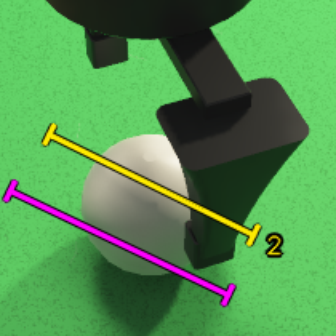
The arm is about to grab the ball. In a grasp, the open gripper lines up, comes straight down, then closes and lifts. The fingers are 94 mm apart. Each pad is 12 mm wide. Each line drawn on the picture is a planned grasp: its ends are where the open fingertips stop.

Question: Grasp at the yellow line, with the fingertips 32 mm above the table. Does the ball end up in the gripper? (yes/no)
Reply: yes
